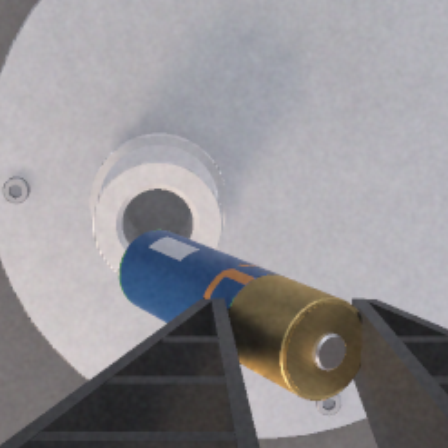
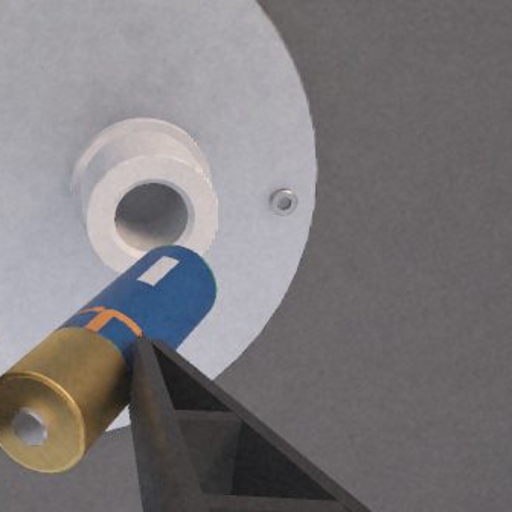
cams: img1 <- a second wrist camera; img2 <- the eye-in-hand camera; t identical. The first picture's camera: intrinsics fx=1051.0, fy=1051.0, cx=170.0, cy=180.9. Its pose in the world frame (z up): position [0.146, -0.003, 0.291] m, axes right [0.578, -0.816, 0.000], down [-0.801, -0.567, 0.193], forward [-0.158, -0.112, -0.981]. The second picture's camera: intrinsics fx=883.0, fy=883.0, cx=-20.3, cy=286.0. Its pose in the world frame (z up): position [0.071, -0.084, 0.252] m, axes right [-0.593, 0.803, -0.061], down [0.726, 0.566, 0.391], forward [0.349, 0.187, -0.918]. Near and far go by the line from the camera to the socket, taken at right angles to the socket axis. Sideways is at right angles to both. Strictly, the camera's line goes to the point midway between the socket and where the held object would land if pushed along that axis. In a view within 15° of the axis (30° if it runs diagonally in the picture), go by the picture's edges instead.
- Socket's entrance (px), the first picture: (157, 225)
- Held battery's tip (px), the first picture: (154, 269)
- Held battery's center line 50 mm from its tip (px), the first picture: (326, 350)
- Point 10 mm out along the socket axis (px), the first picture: (157, 237)
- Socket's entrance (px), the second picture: (151, 219)
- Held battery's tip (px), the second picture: (175, 284)
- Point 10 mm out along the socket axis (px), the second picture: (157, 236)
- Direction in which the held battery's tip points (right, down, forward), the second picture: [0.53, -0.35, 0.78]
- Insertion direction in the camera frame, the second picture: [0.06, -0.39, 0.92]
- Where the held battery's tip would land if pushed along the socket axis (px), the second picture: (152, 220)
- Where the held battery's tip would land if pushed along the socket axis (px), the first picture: (157, 224)

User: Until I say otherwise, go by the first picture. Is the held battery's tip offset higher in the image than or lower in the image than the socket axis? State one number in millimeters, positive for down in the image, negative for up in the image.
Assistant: 0

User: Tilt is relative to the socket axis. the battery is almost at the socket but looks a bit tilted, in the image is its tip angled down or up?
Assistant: its tip is angled down.

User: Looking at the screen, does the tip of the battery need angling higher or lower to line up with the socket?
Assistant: Higher

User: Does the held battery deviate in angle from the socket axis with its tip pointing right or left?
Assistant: Left
